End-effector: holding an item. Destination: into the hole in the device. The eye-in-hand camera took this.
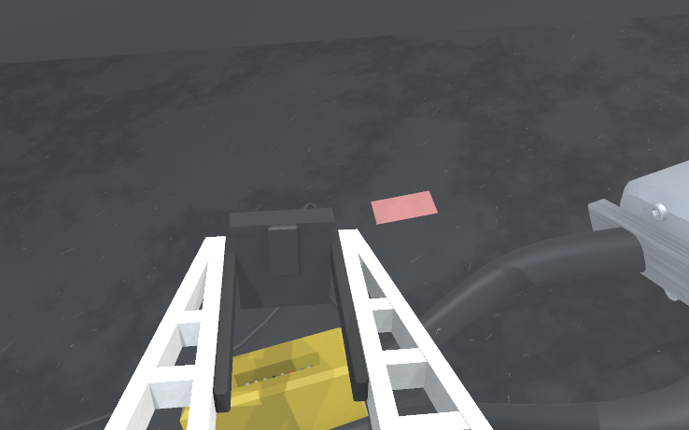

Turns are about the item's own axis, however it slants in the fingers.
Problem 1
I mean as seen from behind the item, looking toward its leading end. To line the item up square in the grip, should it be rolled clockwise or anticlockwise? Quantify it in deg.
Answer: 0°
